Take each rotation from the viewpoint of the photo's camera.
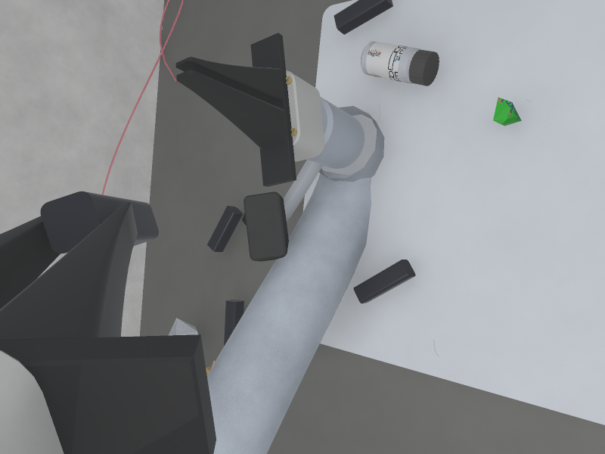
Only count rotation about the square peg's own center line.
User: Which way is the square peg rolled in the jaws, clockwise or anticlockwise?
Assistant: Anticlockwise
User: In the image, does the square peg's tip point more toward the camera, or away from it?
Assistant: Away
